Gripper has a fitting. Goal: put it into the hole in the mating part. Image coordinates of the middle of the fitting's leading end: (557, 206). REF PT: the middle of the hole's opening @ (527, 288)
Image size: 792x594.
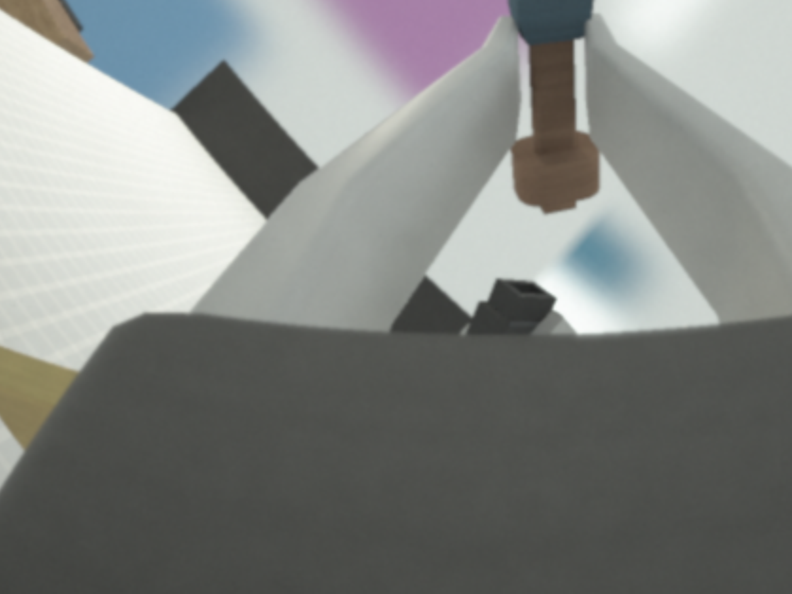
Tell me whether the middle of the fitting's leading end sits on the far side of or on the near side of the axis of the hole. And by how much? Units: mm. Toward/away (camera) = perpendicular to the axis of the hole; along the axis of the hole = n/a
far side, 1.4 mm
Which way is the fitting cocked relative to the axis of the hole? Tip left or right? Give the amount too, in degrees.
right, 20°
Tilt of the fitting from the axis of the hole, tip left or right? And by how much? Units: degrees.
right, 20°
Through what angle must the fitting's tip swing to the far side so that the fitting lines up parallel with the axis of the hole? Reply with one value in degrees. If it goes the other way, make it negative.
-26
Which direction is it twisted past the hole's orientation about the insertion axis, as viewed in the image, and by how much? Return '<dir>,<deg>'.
clockwise,24
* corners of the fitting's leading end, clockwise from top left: (538, 205), (569, 199), (575, 208), (544, 214)
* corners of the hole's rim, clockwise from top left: (507, 282), (533, 284), (547, 294), (521, 293)
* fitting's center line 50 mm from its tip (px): (550, 26)
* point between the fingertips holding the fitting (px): (551, 59)
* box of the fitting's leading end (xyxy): [538, 199, 575, 214]
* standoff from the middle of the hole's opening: 23.9 mm
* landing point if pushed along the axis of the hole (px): (525, 285)
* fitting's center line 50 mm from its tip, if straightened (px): (625, 33)
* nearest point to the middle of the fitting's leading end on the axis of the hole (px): (559, 208)
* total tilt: 32°
